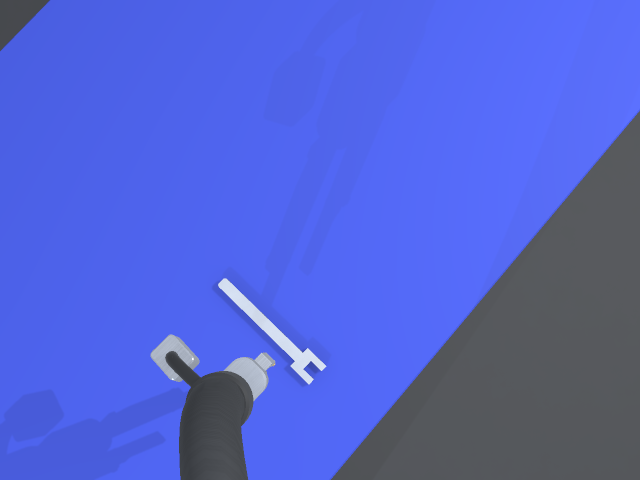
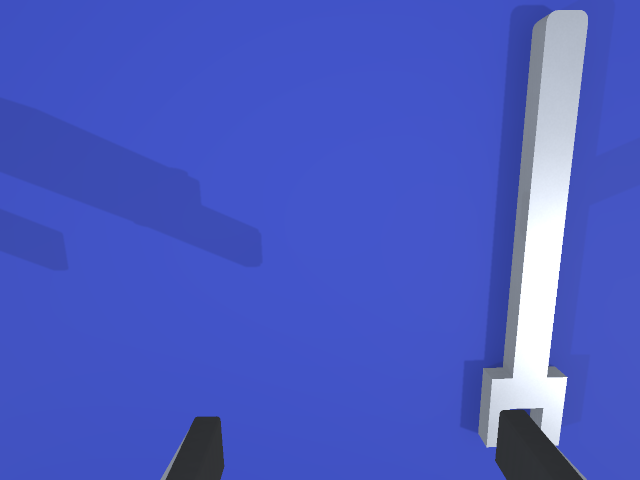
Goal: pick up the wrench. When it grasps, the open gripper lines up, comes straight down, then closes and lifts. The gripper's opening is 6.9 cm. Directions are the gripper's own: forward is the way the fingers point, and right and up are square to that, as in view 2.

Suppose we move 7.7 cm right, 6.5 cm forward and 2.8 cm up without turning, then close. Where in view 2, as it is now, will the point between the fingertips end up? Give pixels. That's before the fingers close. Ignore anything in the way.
(530, 260)

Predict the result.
It's held firmly, and lifts cleanly.

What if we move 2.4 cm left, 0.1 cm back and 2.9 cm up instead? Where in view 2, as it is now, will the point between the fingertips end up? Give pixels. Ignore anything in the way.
(257, 335)

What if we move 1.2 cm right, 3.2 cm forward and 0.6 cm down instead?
(383, 384)

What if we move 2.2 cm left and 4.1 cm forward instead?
(285, 357)

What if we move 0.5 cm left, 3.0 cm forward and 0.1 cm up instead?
(332, 371)

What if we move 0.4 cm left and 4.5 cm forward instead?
(335, 350)

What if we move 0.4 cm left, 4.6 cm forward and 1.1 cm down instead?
(334, 375)

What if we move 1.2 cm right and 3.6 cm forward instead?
(383, 362)

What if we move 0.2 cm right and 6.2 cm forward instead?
(347, 330)
